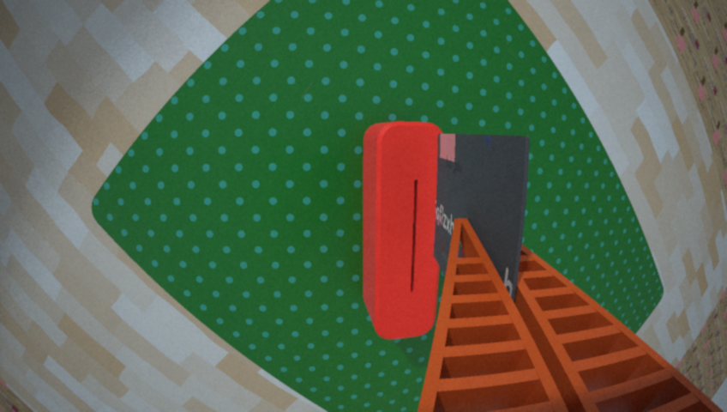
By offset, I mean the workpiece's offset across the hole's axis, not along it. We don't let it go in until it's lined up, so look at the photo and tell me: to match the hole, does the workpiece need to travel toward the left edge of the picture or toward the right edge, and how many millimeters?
Toward the left edge, 7.1 mm
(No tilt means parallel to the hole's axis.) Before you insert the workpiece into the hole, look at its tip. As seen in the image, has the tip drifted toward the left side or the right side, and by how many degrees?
The right side, 10 degrees
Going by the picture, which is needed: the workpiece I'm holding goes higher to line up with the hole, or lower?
lower
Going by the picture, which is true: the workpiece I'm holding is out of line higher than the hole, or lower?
higher
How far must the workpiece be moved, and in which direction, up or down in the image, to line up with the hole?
21.3 mm down
